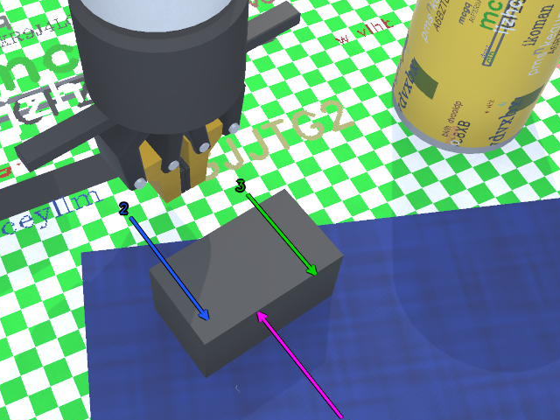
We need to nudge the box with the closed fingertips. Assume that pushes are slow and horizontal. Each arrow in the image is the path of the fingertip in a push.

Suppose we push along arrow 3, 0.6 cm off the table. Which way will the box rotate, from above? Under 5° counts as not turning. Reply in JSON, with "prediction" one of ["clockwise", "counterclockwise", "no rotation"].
{"prediction": "clockwise"}
